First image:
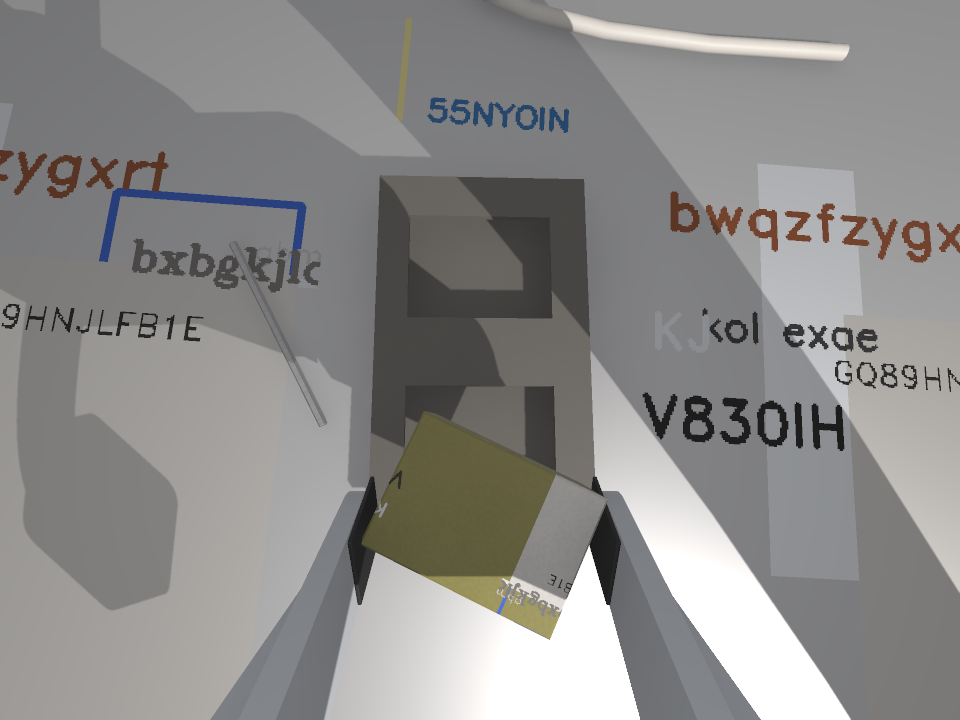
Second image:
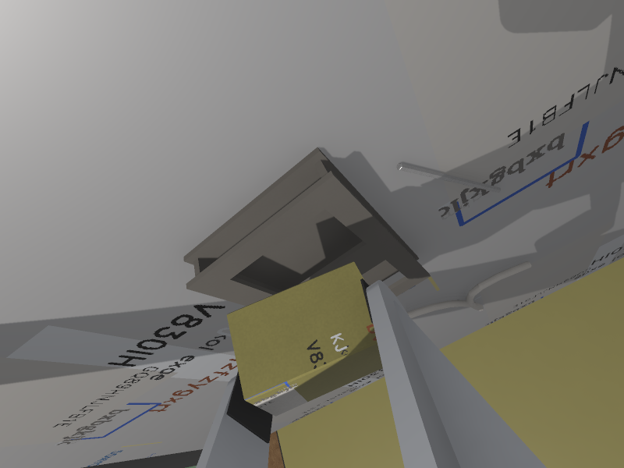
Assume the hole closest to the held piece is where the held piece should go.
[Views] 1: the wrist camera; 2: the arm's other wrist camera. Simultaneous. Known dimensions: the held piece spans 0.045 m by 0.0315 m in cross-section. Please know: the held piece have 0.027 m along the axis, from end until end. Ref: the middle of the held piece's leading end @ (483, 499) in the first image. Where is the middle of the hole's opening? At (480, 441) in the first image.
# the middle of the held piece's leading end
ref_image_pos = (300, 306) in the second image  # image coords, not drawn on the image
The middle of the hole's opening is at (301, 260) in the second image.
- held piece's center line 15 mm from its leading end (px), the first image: (484, 510)
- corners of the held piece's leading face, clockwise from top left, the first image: (436, 415), (578, 483), (533, 588), (388, 516)
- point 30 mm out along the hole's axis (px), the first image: (483, 446)
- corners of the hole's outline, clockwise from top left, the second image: (229, 279), (325, 209), (366, 243), (284, 299)
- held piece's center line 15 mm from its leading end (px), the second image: (314, 343)
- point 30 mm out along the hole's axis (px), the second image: (324, 320)
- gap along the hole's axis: 26.9 mm
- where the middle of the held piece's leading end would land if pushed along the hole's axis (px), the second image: (281, 249)
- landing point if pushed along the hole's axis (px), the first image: (480, 486)

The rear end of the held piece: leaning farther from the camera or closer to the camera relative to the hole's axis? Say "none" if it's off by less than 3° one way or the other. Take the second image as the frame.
none

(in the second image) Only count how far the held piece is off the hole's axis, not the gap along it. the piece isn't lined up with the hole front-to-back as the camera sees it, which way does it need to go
back, away from the camera

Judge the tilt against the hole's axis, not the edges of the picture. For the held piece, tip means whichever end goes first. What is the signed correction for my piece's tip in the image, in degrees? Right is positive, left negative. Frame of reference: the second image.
1.8°

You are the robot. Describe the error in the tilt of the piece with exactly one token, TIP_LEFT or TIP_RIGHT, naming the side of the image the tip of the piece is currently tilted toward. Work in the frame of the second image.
TIP_LEFT

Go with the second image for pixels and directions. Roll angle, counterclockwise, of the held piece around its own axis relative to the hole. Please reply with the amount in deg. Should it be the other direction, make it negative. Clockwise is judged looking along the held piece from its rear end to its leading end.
-25.2

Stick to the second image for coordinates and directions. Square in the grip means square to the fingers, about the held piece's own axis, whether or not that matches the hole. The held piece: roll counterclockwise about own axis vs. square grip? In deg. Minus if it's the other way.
-25.2
